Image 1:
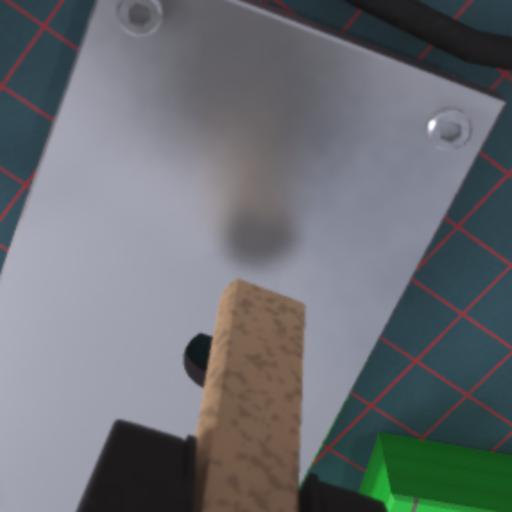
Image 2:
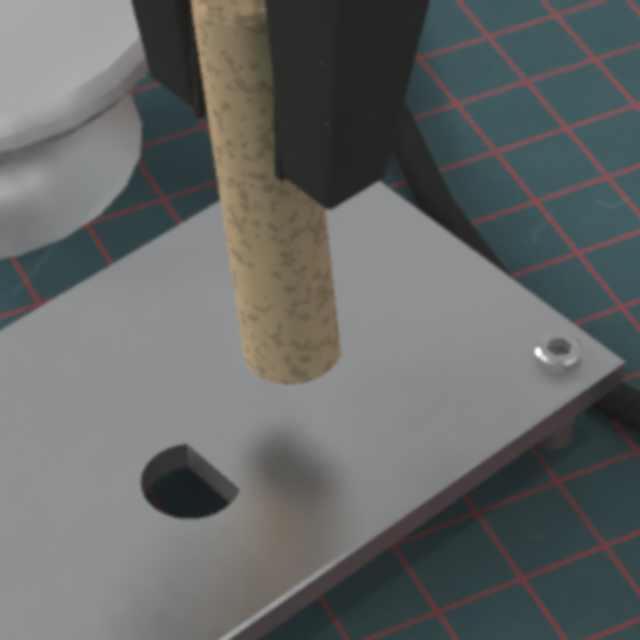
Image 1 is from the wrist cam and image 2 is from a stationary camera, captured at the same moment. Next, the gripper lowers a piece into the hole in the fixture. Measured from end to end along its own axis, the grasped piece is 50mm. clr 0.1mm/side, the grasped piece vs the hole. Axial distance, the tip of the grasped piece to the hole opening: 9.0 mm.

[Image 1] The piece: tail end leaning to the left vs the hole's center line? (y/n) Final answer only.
yes
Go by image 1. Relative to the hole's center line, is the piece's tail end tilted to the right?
no
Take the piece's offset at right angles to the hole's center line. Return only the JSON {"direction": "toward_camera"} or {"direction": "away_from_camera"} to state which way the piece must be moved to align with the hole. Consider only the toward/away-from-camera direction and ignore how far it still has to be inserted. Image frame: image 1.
{"direction": "away_from_camera"}
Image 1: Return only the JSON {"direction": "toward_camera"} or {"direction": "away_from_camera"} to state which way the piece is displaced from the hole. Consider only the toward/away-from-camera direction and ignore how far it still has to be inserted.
{"direction": "toward_camera"}
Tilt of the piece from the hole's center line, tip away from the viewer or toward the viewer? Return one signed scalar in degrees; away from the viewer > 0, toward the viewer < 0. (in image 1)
-1
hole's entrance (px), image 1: [222, 360]
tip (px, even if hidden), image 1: [262, 306]
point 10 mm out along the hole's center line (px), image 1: [221, 406]
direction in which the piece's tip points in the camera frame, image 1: [0.08, -0.41, 0.91]
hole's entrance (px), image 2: [191, 480]
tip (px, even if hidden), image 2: [293, 353]
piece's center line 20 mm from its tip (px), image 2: [276, 217]
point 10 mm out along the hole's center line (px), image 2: [187, 419]
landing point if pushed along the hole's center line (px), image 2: [294, 408]
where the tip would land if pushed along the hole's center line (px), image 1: [260, 269]
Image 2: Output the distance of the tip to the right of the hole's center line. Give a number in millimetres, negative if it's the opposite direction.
11.8
